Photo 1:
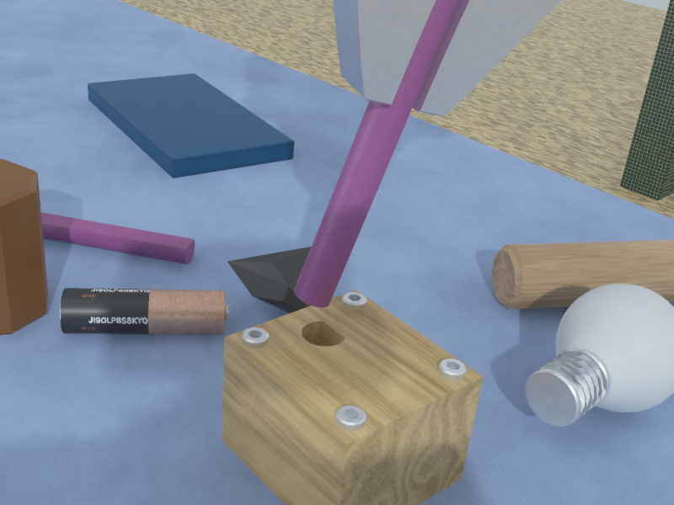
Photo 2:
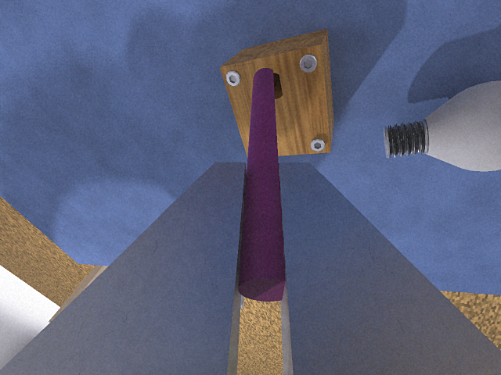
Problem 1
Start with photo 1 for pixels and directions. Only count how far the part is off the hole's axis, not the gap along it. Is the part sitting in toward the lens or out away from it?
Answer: out
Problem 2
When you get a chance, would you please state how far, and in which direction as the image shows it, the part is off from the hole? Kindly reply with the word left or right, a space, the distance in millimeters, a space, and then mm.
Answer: left 3.6 mm
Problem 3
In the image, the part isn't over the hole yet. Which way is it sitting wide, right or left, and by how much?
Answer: Left, 3.6 mm
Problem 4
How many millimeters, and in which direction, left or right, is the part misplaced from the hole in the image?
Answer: 3.6 mm, left
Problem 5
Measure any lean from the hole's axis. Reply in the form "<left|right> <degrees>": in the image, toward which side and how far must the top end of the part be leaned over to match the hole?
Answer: left 15.1
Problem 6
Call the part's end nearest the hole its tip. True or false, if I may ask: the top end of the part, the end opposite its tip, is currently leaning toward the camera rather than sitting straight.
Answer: False
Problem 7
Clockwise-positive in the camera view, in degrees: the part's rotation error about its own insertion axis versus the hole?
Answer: 14.7°
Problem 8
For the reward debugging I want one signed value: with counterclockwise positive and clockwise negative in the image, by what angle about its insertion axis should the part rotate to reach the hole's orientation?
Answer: 14.7°
